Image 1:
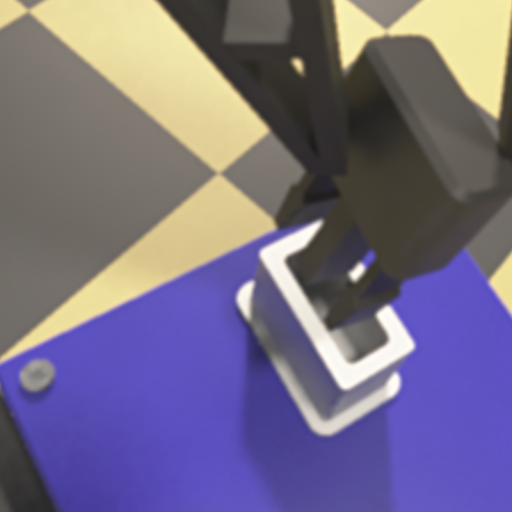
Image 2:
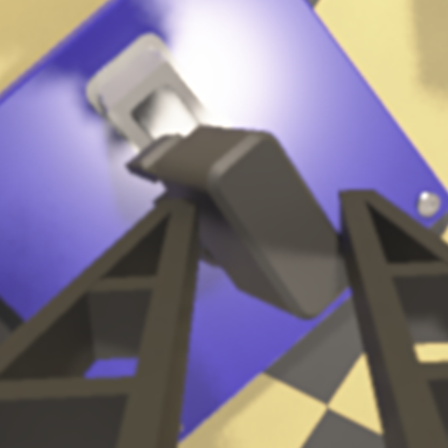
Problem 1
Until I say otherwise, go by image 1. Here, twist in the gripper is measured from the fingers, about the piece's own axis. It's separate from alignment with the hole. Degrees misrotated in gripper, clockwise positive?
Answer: -32.5°
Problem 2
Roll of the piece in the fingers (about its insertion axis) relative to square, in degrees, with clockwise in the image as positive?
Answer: -32.5°
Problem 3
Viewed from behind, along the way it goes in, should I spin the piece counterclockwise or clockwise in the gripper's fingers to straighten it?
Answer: clockwise
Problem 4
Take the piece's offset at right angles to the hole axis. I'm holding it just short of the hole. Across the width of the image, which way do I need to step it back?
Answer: To the right.
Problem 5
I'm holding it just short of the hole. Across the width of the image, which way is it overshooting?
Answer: To the left.
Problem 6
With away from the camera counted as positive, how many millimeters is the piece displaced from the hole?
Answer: -5 mm
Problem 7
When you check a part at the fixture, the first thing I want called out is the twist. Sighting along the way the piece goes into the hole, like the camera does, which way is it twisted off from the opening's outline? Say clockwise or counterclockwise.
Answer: clockwise
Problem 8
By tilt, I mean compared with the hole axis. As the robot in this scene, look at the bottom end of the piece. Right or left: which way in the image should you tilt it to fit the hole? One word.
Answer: right
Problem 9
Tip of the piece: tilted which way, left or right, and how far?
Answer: 9.8° to the left
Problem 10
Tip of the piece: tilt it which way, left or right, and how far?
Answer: 9.8° to the right
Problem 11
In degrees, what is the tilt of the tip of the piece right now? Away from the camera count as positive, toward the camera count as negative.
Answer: -12.3°
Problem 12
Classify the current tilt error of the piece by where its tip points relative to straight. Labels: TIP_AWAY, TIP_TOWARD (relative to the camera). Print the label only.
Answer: TIP_TOWARD
